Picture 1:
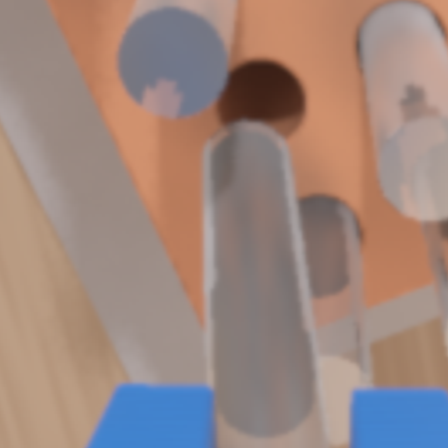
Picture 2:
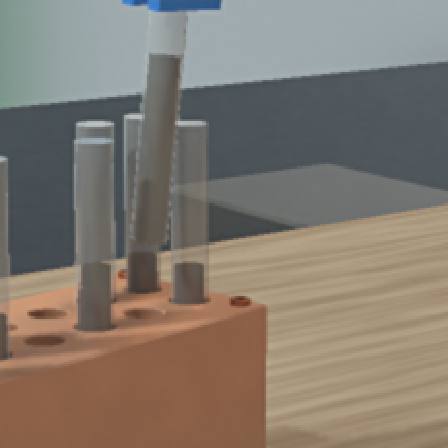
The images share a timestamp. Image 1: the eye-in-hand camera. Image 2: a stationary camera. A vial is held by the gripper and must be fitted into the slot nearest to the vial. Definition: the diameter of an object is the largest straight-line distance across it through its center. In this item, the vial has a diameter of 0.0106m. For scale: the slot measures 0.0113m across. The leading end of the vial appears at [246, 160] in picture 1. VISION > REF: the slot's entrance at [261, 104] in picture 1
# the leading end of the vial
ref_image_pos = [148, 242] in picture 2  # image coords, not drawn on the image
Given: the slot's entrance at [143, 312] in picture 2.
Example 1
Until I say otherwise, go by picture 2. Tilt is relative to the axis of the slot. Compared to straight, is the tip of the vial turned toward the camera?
Yes
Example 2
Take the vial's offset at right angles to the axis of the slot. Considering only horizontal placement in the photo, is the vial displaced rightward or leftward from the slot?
It's displaced rightward.
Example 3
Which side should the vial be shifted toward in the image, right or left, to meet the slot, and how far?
Left, 1.6 mm
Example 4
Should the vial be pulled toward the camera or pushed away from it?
pushed
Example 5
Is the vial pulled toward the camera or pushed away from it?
pulled
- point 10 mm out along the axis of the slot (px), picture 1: [259, 126]
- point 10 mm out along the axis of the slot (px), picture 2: [143, 278]
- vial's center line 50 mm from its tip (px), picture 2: [163, 66]
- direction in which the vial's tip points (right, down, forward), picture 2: [-0.08, 0.99, 0.07]
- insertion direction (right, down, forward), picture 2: [0.01, 0.99, 0.17]
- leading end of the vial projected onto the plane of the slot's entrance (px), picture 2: [149, 313]
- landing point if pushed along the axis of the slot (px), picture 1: [250, 113]
